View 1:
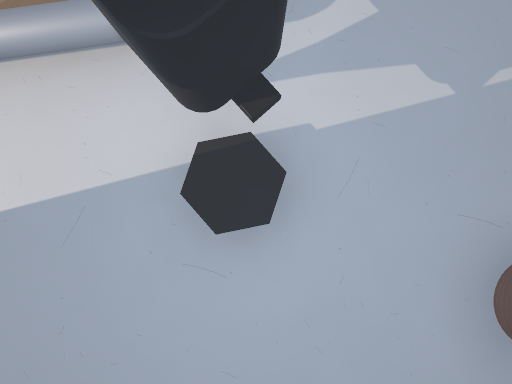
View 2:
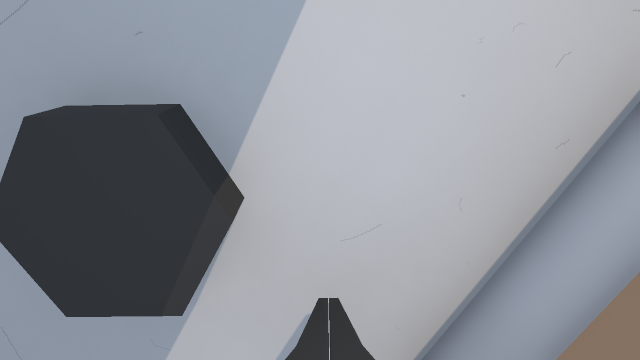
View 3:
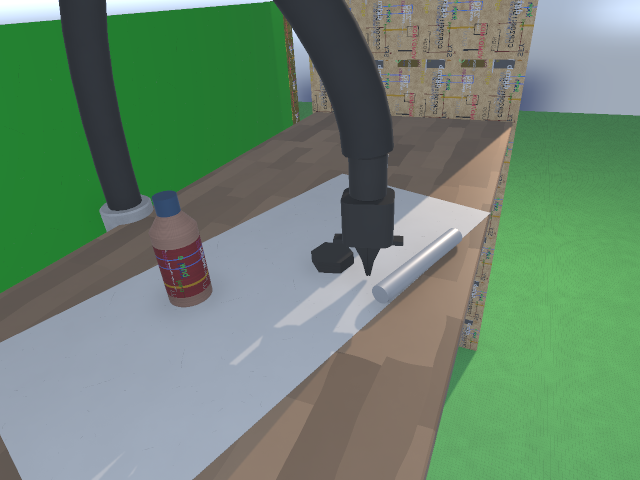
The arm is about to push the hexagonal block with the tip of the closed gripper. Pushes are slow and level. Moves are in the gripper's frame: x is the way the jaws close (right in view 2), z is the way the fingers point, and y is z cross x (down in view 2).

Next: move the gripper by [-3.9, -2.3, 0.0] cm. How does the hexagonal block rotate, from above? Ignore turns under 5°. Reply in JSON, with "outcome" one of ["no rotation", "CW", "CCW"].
{"outcome": "no rotation"}

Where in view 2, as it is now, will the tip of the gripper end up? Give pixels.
[187, 233]

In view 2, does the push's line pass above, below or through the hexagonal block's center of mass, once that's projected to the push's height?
Through it

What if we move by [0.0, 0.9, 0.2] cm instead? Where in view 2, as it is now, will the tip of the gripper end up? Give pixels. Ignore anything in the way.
[328, 325]

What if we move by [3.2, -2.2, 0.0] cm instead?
[443, 232]

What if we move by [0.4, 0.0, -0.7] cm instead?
[345, 317]

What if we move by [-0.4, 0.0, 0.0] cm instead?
[315, 303]
